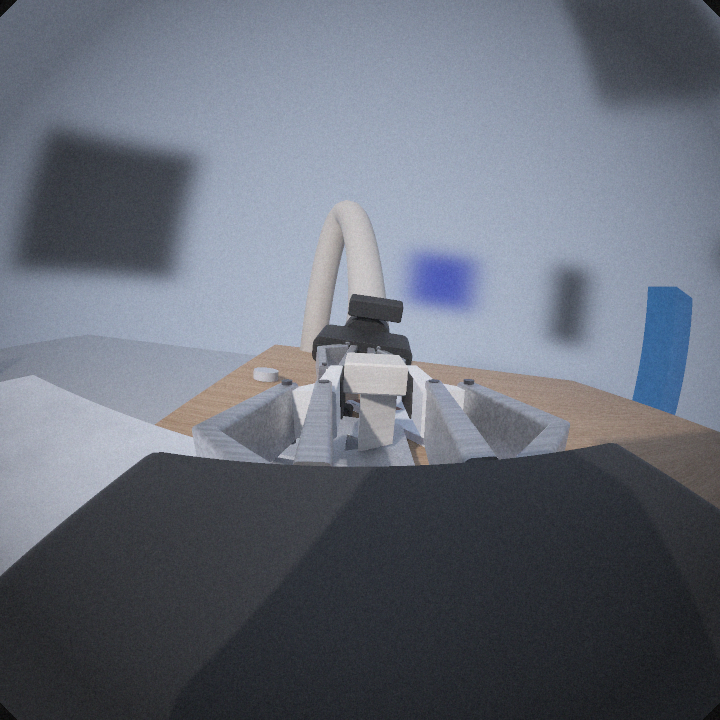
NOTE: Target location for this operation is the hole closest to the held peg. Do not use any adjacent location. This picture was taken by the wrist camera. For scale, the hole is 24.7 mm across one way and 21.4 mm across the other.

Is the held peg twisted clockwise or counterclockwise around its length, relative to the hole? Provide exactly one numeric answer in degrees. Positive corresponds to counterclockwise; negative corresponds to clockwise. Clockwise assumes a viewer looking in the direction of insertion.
+1.4
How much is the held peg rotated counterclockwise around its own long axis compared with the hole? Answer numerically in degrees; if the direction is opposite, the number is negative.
+1.4
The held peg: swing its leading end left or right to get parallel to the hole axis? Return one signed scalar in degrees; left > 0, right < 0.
+4.3
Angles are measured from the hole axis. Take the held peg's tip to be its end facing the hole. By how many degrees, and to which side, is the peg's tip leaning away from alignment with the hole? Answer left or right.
4.3 degrees, right
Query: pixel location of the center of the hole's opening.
(358, 443)
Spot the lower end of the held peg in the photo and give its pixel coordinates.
(369, 443)
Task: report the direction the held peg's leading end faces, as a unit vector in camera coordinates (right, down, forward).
[-0.05, 0.98, 0.19]
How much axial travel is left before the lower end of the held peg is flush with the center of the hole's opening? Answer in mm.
1.2 mm
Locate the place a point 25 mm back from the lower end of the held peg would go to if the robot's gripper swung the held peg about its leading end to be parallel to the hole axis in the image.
(375, 403)
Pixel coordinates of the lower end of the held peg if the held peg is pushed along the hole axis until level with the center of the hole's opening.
(369, 445)
